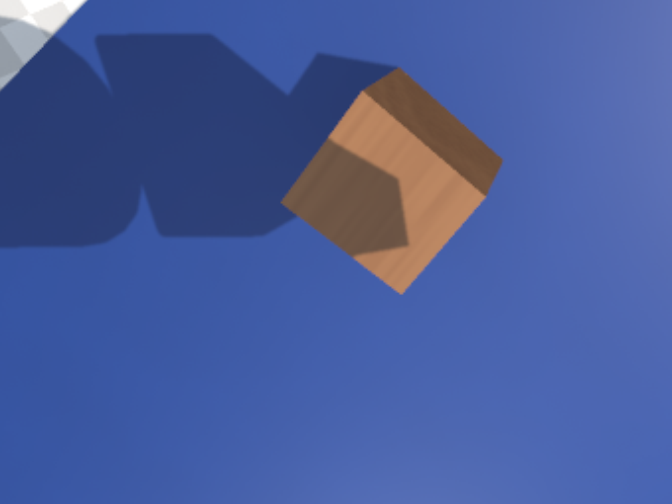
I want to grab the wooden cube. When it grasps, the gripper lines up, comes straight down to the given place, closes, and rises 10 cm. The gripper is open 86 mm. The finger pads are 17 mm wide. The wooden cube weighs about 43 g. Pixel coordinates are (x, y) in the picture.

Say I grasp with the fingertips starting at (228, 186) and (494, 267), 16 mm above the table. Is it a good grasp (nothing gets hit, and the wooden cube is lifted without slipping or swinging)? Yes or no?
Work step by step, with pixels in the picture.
Way in: clear.
The fingers overlap it by 26 mm from their tips.
They meet a corner or a slope.
That's too steep for friction to hold.
Answer: No
